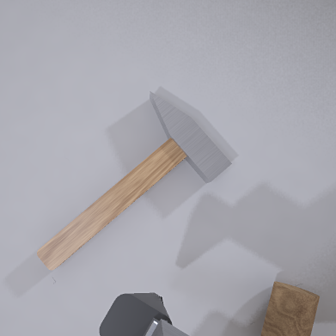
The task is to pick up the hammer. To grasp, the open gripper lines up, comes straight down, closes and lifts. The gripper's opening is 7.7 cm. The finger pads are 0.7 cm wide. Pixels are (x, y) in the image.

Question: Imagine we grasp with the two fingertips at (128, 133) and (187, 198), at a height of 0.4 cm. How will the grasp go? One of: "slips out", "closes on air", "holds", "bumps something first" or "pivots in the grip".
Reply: holds
